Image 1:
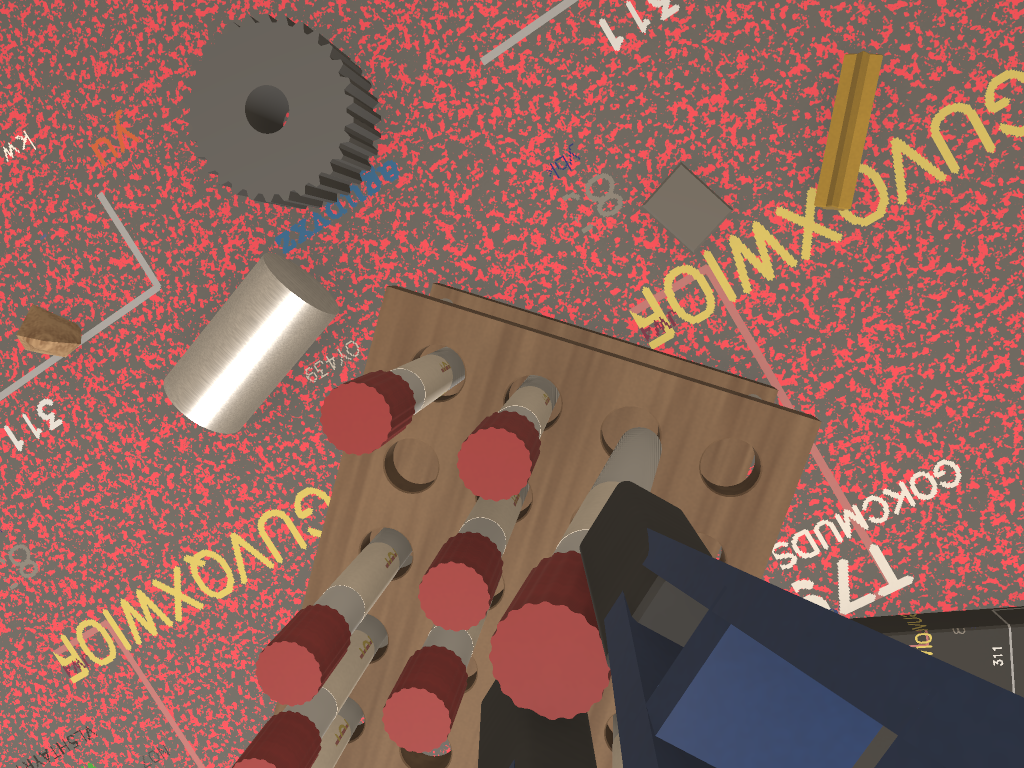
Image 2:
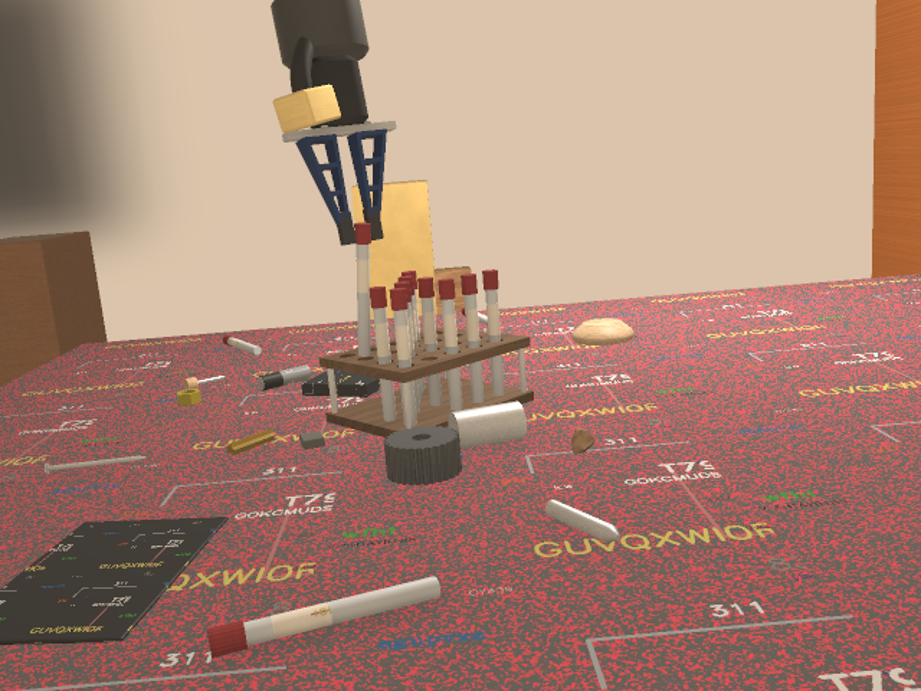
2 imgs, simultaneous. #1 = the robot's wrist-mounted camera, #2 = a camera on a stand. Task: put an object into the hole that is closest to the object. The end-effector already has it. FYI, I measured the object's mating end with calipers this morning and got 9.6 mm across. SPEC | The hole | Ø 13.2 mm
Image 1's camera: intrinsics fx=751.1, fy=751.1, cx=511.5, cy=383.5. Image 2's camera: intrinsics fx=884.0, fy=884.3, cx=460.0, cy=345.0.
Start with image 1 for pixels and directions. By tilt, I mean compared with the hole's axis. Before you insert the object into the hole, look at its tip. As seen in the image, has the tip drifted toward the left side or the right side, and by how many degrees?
The right side, 7 degrees

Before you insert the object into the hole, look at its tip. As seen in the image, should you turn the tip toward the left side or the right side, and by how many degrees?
The left side, 7 degrees

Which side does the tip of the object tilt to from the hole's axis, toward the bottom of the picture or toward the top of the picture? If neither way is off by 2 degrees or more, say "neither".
neither

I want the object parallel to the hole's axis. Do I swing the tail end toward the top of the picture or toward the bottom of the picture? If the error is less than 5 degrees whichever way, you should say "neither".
neither

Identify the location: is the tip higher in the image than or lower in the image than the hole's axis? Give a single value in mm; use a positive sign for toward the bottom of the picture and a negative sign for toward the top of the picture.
2.3

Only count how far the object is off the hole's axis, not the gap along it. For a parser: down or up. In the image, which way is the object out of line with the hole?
down
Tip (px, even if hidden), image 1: (640,447)
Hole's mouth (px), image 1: (630,435)
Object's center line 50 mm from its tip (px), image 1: (612,511)
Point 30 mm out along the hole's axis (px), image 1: (633,469)
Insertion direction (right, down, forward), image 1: [0.14, -0.15, 0.98]
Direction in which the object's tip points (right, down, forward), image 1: [0.25, -0.12, 0.96]
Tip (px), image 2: (364,355)
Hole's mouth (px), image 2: (365,358)
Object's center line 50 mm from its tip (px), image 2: (363,290)
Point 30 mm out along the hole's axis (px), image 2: (361,319)
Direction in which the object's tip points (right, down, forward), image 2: [-0.02, 0.96, 0.28]
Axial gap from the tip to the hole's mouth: 2.0 mm
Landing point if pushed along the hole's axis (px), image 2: (364,357)
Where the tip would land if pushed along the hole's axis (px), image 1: (640,445)

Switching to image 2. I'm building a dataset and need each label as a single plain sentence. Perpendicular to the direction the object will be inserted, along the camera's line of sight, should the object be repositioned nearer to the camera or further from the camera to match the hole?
It should be repositioned nearer to the camera.

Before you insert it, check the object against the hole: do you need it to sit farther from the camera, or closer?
Closer
